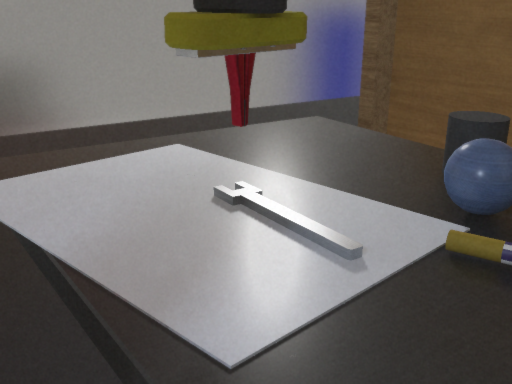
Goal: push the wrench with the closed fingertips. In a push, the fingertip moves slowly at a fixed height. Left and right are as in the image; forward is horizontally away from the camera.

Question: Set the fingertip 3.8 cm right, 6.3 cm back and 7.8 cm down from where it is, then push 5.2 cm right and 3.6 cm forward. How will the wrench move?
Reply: It slides, and turns counterclockwise by about 20° (seen from above).
